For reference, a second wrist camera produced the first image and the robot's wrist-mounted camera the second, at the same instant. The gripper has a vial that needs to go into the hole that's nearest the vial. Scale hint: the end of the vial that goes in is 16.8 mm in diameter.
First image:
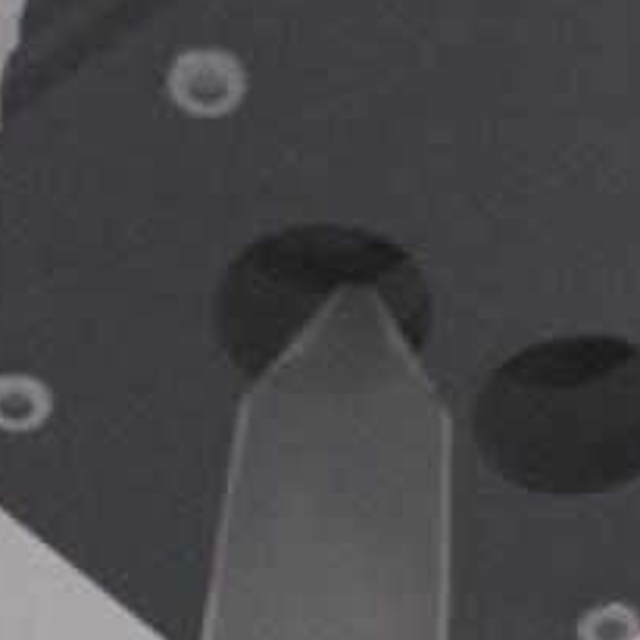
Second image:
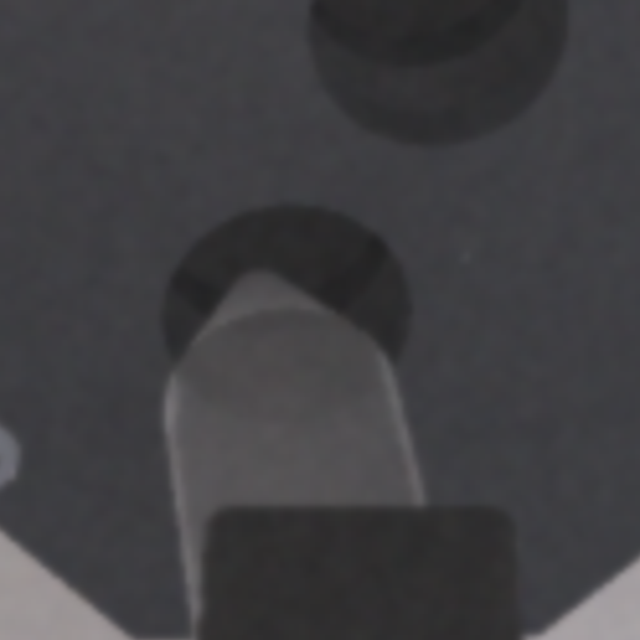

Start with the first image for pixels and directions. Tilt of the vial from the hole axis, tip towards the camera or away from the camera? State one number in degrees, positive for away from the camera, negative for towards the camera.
-2

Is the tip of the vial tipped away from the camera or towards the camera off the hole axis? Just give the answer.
towards

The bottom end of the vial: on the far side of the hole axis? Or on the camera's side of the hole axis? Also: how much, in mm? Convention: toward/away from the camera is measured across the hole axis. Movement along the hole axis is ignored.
2.1 mm to the camera's side

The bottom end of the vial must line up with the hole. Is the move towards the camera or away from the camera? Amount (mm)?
2.1 mm away

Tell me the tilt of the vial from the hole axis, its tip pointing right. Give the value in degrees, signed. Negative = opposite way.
4
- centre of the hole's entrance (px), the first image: (323,313)
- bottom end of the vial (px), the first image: (356,302)
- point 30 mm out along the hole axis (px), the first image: (321,585)
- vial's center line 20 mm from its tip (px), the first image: (340,479)
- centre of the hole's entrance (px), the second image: (287,316)
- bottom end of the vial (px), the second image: (259,293)
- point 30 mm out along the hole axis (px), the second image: (321,528)
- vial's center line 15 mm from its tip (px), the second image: (280,405)
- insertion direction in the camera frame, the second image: [-0.11, -0.52, 0.85]
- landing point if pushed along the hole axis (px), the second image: (257,286)
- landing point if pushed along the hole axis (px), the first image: (355,293)
